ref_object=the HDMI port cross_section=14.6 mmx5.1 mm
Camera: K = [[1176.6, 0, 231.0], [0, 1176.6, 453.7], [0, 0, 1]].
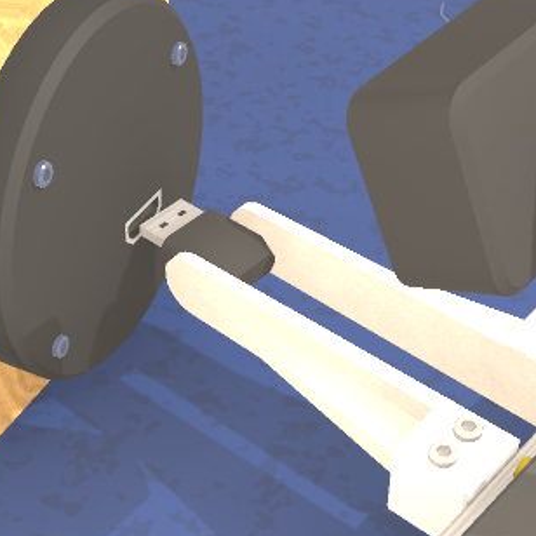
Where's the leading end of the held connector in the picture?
(160, 219)
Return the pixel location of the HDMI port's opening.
(143, 219)
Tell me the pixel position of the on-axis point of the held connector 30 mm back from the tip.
(254, 273)
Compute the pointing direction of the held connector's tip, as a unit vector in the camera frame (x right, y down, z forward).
[-0.74, -0.50, 0.44]
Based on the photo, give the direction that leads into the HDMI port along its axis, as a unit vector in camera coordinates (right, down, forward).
[-0.90, -0.33, 0.29]
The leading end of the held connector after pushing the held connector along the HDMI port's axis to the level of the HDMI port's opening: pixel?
(152, 217)
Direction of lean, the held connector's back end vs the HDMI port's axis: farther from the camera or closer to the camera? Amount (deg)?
Closer, 12°
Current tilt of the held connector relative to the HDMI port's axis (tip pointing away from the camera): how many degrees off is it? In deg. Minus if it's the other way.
12
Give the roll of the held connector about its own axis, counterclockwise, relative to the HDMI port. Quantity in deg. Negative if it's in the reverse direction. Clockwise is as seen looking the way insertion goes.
3
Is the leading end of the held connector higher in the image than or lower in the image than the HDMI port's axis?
Higher
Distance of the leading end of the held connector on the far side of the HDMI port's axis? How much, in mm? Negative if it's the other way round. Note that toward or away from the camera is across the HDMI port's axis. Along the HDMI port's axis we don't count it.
4.6
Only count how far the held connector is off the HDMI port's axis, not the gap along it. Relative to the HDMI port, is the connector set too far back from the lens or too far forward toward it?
Too far back from the lens, 4.6 mm.
